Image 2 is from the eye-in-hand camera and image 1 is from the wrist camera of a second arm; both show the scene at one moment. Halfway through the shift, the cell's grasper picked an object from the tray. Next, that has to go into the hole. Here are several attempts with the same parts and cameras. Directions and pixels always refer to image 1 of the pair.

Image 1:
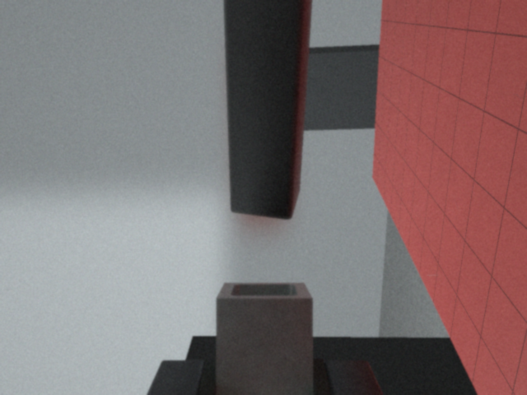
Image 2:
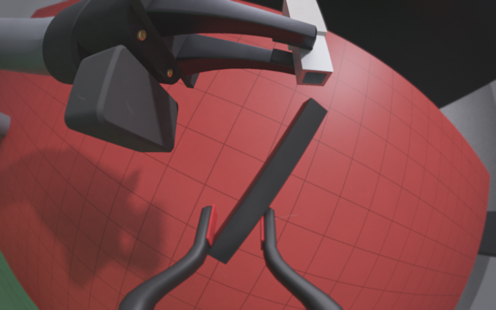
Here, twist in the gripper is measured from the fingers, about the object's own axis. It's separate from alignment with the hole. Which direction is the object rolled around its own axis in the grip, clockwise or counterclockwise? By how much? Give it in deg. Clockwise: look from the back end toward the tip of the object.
Clockwise, 12°
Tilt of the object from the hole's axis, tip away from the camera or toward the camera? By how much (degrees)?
Away, 34°
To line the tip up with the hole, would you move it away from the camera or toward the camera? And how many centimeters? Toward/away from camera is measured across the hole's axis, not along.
Away, 0.14 cm
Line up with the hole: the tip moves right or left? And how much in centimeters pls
Left, 0.04 cm
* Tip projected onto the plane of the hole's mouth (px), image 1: [266, 291]
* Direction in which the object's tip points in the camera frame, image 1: [-0.01, 0.84, 0.54]

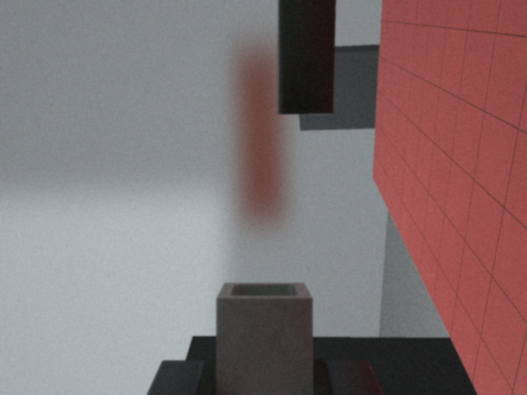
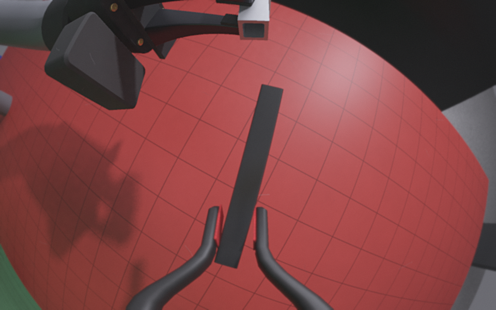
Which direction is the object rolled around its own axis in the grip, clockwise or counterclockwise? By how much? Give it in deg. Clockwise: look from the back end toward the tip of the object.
0°
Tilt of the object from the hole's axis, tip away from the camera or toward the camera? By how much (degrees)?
Away, 11°
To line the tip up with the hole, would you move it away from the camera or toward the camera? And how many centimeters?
Toward, 0.86 cm
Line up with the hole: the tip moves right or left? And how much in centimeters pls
Left, 0.64 cm
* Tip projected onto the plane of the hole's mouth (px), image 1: [304, 281]
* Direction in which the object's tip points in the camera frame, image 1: [0.00, 0.98, 0.18]

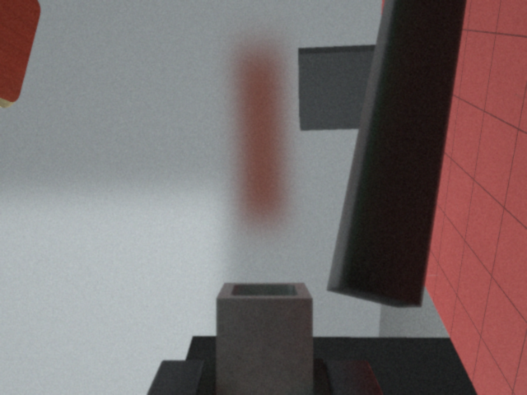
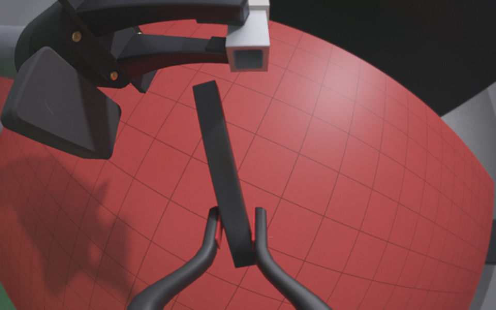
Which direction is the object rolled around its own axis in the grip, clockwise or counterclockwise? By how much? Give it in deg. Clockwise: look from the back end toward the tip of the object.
Clockwise, 2°
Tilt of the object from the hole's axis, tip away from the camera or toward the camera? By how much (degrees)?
Toward, 14°
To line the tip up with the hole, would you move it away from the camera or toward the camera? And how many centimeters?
Away, 1.56 cm
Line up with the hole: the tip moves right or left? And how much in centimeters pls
Left, 1.37 cm
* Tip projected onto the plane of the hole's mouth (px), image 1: [370, 316]
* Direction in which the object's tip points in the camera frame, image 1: [-0.23, 0.94, -0.24]

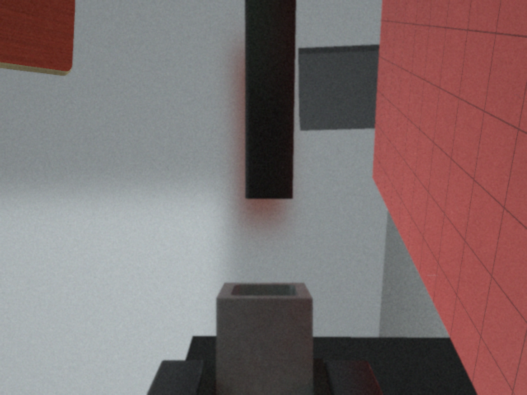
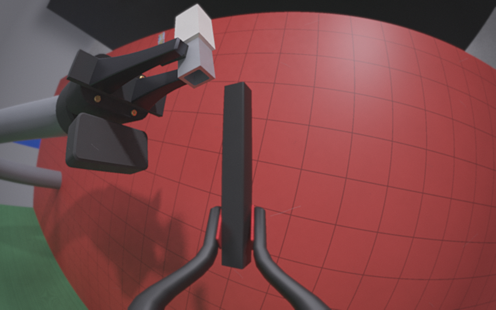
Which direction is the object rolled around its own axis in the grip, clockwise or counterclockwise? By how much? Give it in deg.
Counterclockwise, 21°
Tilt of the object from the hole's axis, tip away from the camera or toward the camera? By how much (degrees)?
Away, 11°
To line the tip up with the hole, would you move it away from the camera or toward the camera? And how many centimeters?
Toward, 1.93 cm
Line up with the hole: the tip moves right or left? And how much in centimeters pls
Left, 0.08 cm
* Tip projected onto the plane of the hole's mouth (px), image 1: [268, 271]
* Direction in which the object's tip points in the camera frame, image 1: [0.00, 0.98, 0.17]

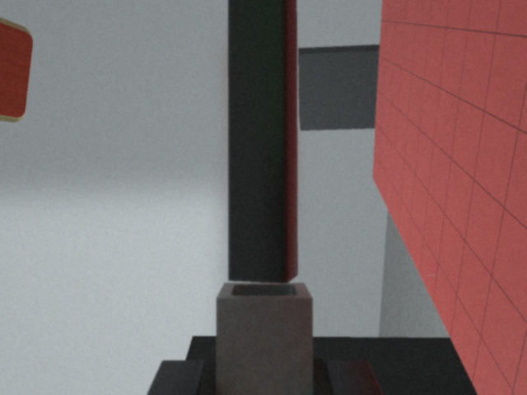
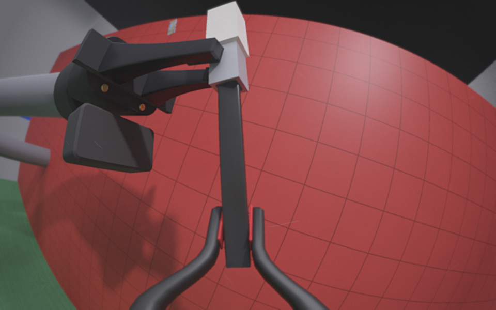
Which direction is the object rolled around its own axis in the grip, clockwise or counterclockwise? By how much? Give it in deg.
0°
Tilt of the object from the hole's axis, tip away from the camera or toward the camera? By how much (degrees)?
0°
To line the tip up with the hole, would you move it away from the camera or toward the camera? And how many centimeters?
0.00 cm
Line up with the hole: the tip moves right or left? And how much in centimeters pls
0.00 cm
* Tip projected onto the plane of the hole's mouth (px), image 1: [264, 289]
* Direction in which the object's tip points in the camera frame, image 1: [0.00, 1.00, -0.02]

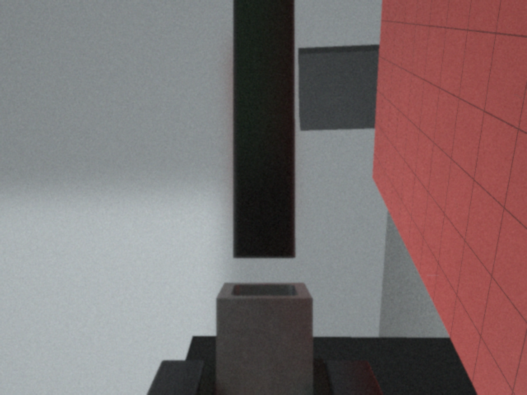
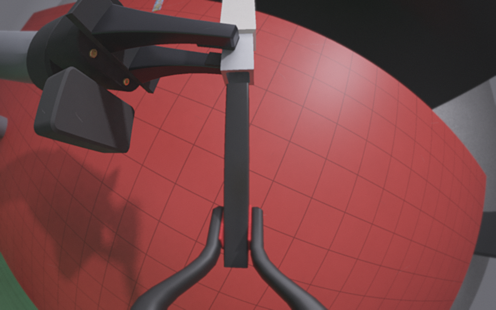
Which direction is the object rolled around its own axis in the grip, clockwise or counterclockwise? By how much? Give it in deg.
0°
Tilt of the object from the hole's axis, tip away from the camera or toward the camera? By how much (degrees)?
0°
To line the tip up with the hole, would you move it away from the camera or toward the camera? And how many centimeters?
0.00 cm
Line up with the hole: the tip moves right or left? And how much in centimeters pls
0.00 cm
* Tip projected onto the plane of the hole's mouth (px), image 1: [264, 289]
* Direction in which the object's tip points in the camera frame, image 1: [0.00, 1.00, -0.02]
